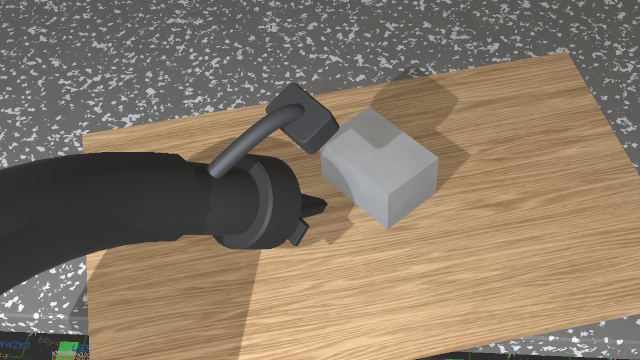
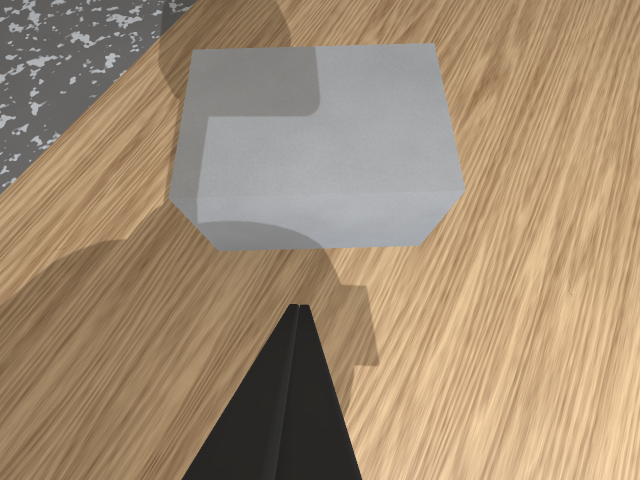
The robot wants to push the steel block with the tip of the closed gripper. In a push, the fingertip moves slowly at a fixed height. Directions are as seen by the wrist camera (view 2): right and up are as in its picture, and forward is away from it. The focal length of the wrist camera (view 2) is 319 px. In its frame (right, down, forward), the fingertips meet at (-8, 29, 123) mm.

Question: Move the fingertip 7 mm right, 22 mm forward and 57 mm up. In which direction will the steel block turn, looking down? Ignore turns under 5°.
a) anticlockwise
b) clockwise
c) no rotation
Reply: c

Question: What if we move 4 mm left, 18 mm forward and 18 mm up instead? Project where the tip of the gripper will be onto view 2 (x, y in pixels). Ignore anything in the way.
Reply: (293, 264)
